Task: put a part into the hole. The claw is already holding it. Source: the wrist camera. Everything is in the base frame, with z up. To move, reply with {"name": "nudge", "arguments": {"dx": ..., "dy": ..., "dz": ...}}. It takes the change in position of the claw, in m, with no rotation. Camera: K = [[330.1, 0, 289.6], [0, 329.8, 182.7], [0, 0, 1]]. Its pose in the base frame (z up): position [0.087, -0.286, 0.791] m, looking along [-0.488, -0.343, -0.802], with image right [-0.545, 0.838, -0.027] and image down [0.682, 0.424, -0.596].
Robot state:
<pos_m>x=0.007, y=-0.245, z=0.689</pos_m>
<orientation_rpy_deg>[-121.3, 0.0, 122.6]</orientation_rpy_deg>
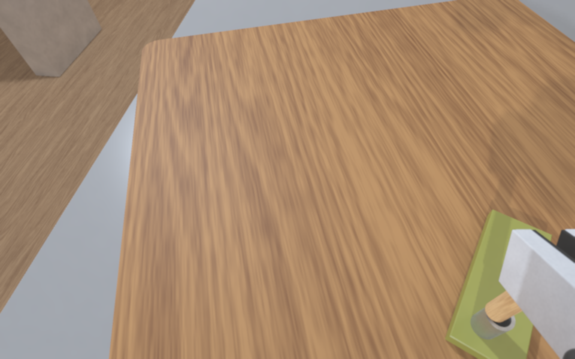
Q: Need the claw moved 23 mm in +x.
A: {"name": "nudge", "arguments": {"dx": 0.023, "dy": 0.000, "dz": 0.000}}
